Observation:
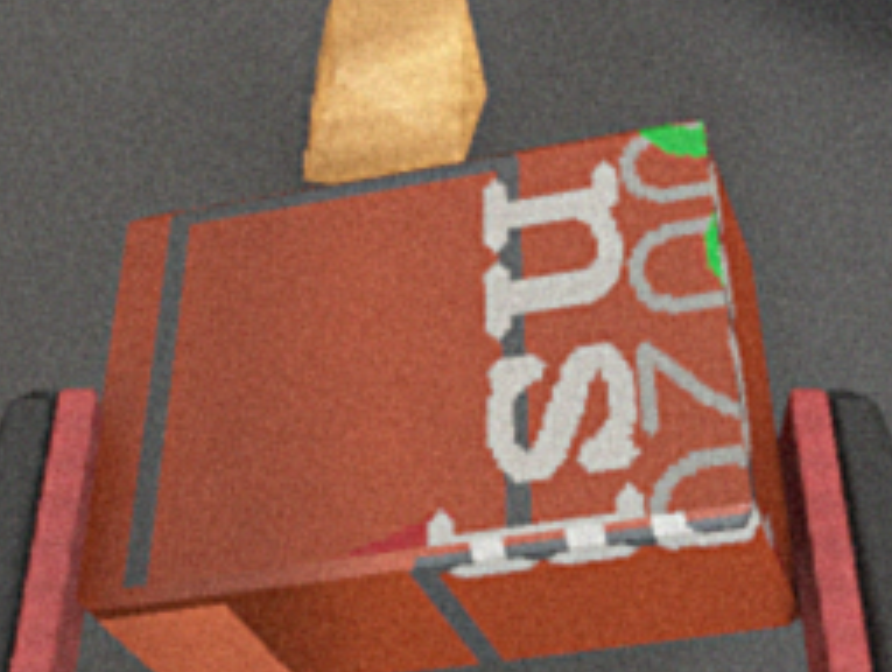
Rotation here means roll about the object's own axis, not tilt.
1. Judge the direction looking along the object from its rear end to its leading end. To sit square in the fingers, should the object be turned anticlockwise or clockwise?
Clockwise

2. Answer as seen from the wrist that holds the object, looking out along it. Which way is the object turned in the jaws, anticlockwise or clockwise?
Anticlockwise

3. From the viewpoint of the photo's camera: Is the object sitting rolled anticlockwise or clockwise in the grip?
Anticlockwise
